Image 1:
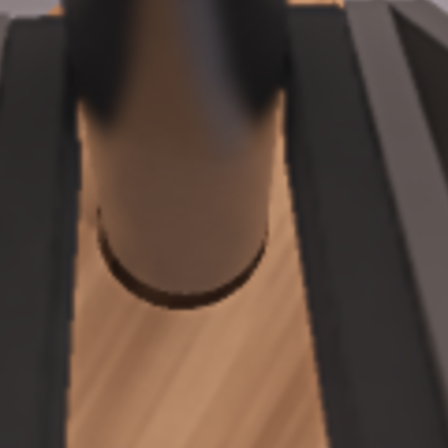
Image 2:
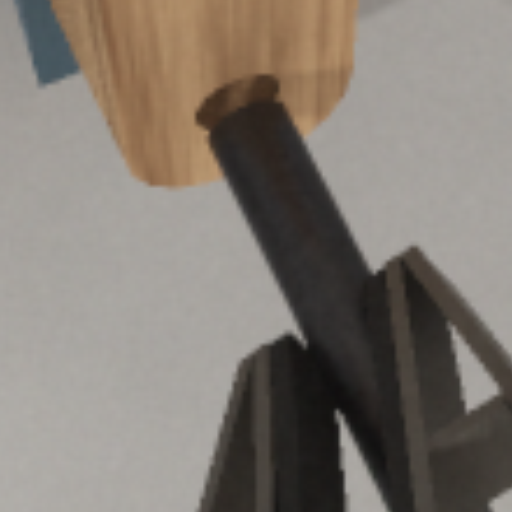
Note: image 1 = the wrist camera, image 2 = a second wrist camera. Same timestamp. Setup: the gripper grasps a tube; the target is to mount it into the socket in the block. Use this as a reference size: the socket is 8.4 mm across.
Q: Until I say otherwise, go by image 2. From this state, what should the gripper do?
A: It's lined up and straight, so push it straight in.
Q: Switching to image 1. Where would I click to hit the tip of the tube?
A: (185, 213)
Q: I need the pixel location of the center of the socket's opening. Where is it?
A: (182, 225)
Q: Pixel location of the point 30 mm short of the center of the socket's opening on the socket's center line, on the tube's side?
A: (172, 35)
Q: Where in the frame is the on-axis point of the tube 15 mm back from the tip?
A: (181, 127)
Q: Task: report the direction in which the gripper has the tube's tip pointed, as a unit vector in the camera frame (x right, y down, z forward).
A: [-0.01, 0.22, 0.98]
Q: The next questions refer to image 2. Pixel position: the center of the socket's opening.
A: (237, 102)
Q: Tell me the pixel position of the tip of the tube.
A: (247, 125)
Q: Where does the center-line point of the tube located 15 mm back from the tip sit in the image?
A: (317, 264)
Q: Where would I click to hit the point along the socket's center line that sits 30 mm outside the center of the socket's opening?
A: (380, 386)
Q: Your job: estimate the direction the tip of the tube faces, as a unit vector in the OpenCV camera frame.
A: [-0.39, -0.86, 0.33]
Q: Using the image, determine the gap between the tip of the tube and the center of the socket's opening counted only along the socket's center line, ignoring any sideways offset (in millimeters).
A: 2
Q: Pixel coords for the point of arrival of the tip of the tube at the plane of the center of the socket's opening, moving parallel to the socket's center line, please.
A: (235, 103)
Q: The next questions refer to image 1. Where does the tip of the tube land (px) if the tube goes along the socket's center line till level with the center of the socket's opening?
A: (186, 225)
